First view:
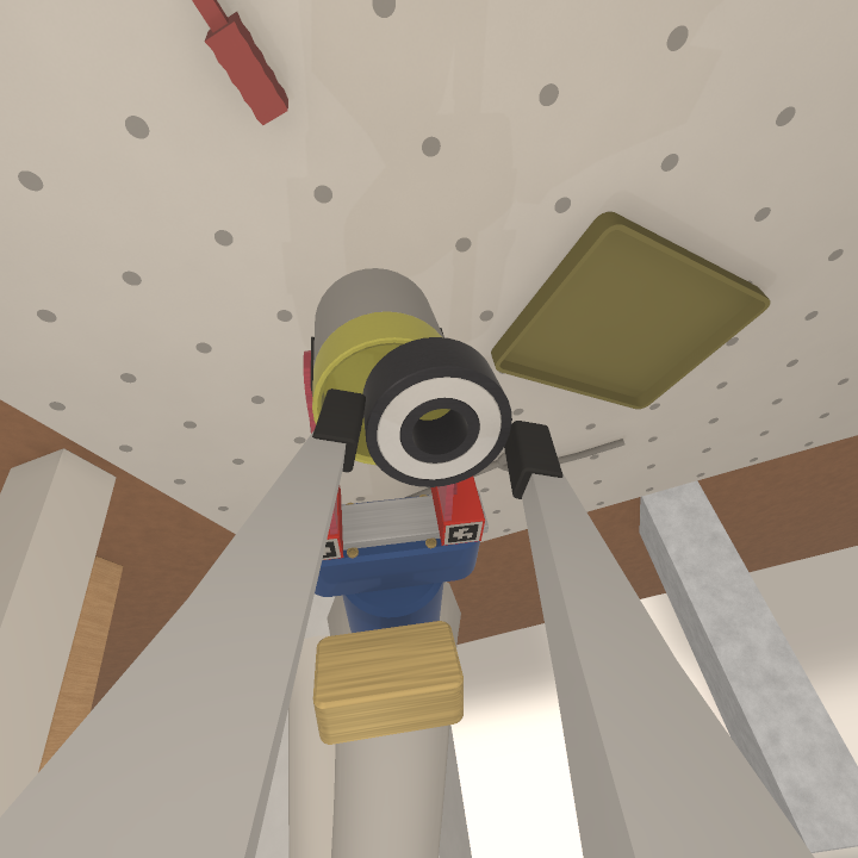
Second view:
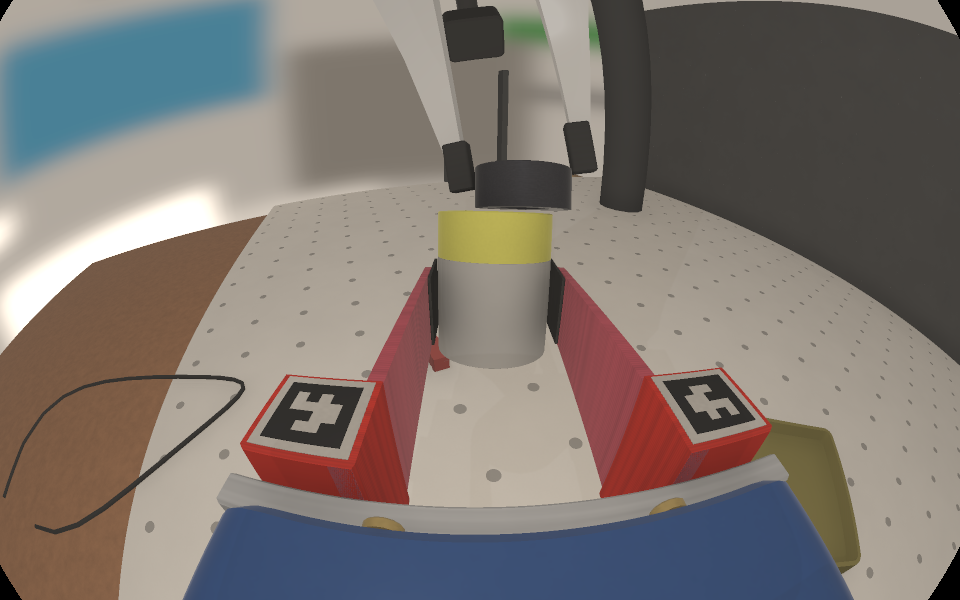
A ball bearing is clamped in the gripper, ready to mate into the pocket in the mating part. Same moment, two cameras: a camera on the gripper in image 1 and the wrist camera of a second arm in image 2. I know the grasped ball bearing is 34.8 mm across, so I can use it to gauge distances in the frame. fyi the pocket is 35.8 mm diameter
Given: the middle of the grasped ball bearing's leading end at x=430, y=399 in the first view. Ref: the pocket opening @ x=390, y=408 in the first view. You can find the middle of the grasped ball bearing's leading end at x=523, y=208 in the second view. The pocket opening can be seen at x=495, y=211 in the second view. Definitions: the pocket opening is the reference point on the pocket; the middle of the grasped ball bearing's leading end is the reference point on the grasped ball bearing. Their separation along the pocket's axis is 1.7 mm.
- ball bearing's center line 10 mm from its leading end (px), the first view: x=436, y=421
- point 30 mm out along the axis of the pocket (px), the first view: x=406, y=486
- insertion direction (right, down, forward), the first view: [-0.17, -0.58, 0.80]
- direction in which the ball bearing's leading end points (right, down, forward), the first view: [-0.15, -0.57, 0.81]
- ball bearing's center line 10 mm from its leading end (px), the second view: x=523, y=180
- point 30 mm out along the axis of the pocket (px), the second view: x=496, y=128
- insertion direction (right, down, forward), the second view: [-0.02, 0.97, 0.23]
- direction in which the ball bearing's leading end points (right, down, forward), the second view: [-0.01, 0.98, 0.21]
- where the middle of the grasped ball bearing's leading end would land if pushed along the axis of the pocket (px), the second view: x=523, y=212
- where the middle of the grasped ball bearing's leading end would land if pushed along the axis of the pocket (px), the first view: x=429, y=395
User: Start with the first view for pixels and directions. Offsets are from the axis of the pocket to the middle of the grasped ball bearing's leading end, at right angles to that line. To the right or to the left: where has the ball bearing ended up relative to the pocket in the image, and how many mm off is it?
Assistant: To the right, 10.4 mm
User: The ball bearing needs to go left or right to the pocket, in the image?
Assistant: Left
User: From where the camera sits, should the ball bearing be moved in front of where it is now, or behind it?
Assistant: behind
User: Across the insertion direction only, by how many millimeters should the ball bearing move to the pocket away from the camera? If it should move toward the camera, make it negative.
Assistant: +0.8 mm
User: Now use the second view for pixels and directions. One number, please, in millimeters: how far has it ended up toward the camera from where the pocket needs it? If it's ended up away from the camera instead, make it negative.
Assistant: -3.7 mm
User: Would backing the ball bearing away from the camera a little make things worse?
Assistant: Yes
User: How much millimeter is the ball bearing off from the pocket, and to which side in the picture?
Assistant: 9.8 mm to the right
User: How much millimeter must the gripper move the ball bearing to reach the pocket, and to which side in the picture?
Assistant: 9.8 mm to the left
